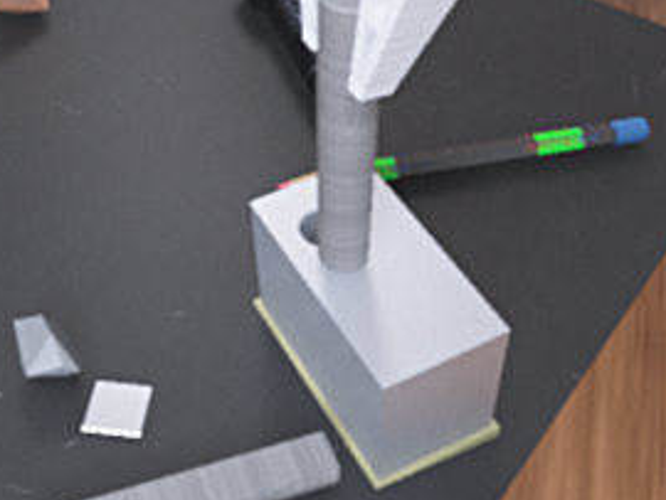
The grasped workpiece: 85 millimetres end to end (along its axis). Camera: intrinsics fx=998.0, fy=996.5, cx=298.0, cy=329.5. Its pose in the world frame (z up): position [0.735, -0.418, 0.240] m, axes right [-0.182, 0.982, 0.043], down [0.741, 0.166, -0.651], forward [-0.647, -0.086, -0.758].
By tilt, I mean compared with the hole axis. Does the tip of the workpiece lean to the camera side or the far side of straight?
It leans to the far side, by 3°.
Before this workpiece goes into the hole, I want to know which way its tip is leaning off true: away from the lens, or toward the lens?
Away from the lens
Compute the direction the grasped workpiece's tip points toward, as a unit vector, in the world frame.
[-0.11, 0.04, -0.99]
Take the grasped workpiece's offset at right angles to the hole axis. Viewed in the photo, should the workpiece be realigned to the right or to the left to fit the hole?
Left
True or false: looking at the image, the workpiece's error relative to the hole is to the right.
True
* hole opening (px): [326, 226]
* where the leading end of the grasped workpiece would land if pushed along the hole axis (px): [344, 254]
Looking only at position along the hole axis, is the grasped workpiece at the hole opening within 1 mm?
yes
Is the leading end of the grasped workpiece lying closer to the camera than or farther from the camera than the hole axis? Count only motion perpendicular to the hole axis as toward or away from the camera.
closer
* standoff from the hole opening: 1 mm
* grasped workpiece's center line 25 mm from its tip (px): [346, 190]
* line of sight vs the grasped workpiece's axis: 39 degrees
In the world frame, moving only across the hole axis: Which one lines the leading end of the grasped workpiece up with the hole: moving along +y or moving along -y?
-y
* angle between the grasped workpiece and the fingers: 12 degrees
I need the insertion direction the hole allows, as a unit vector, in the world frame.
[-0.06, 0.07, -1.00]
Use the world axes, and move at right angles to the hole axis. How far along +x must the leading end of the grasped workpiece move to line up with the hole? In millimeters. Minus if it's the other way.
-10
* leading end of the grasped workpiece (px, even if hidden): [344, 253]
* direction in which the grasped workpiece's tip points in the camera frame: [0.02, 0.57, 0.82]
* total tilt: 3 degrees
